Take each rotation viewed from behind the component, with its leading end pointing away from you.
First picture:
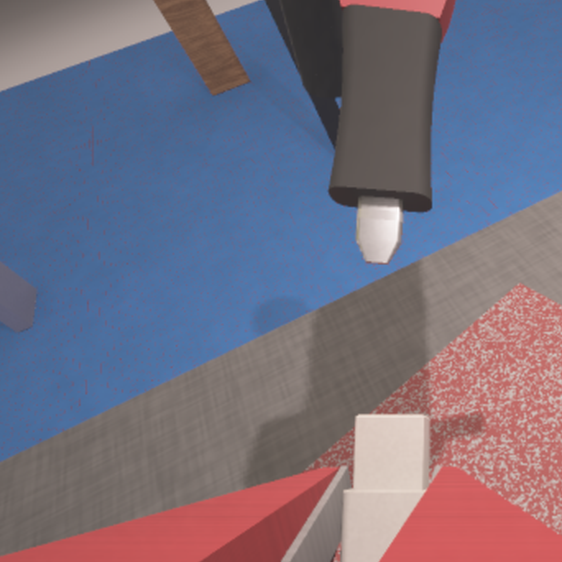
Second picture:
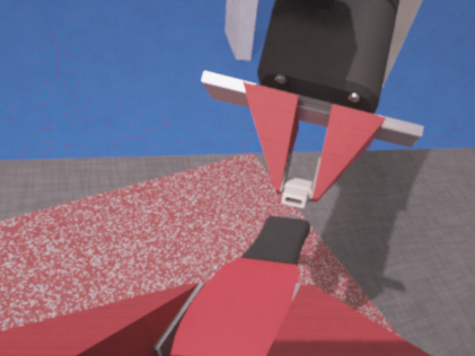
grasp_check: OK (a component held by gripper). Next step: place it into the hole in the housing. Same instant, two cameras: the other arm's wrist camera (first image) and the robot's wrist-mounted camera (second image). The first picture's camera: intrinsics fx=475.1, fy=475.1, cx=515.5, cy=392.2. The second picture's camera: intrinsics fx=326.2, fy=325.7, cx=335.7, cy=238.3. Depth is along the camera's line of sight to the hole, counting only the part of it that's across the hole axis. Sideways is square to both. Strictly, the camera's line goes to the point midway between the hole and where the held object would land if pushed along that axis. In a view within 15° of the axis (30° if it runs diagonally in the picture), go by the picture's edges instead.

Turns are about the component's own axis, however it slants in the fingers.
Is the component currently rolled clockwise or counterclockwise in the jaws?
clockwise
